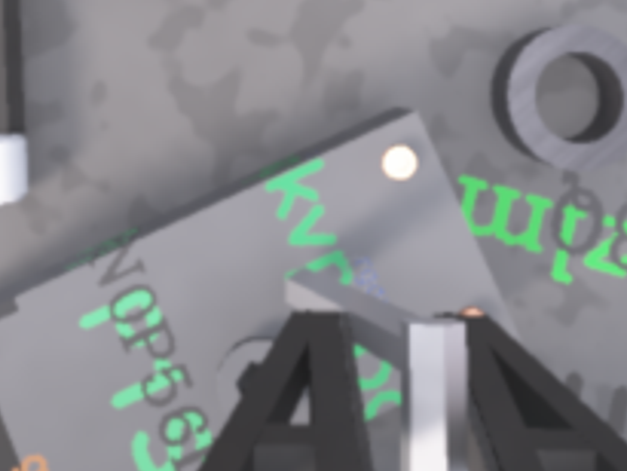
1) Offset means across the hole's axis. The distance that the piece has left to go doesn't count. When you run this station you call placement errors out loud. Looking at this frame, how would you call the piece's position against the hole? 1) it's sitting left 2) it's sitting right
2
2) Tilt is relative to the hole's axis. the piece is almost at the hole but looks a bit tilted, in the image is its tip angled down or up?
its tip is angled down.
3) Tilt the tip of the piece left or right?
Right
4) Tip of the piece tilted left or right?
Left
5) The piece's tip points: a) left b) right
a
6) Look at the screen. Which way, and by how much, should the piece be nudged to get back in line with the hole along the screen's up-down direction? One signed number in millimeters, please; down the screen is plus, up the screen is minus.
+12.8 mm
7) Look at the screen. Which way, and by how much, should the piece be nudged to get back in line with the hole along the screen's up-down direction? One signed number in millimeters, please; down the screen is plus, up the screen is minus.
+12.8 mm
